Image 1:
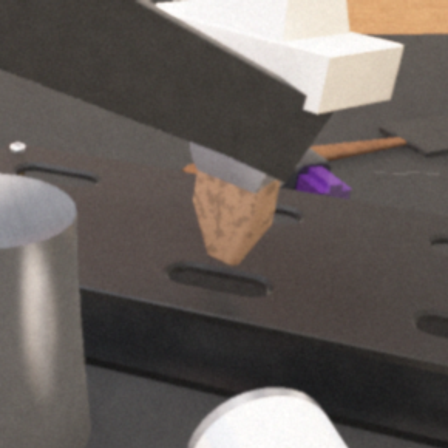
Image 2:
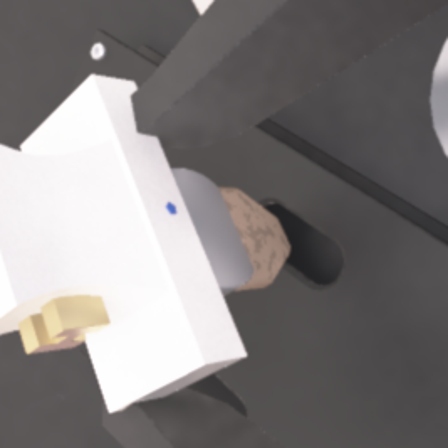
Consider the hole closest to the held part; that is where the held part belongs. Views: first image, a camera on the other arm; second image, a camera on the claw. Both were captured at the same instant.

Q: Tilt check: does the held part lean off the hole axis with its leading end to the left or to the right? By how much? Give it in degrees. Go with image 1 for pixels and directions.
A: 1° left
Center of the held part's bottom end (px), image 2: [278, 236]
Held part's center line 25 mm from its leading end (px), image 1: [240, 160]
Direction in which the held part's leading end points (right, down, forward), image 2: [0.75, 0.01, 0.67]
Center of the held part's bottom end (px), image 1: [223, 257]
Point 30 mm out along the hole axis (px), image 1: [235, 167]
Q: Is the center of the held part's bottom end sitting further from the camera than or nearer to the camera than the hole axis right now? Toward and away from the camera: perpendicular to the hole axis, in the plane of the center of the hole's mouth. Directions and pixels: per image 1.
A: Nearer
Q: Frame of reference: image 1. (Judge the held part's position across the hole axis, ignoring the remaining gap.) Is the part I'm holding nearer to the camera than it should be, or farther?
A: It's nearer than it should be.
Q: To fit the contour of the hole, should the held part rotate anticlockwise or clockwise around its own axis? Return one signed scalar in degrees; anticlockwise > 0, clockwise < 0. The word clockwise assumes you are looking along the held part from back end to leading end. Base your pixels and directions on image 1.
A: 31
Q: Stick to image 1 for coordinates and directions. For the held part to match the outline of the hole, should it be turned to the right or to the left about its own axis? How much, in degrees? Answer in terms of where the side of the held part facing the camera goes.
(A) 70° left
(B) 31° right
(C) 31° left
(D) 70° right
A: B
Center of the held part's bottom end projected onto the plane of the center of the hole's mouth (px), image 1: [219, 280]
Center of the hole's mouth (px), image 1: [218, 278]
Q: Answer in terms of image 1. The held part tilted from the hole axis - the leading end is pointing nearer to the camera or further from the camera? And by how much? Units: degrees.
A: 5° nearer
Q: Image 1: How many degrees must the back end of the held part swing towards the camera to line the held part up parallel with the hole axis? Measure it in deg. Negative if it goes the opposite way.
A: 5
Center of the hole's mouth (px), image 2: [293, 242]
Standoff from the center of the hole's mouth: 6.5 mm
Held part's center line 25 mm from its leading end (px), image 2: [208, 238]
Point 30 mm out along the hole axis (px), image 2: [217, 235]
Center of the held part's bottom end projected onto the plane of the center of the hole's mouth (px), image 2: [293, 237]
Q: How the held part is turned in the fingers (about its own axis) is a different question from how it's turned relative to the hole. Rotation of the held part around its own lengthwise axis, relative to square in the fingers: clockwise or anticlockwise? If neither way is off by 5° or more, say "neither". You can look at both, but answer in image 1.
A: Anticlockwise
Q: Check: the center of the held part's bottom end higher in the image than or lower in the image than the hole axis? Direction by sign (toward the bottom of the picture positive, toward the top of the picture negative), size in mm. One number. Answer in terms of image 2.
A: -1.1
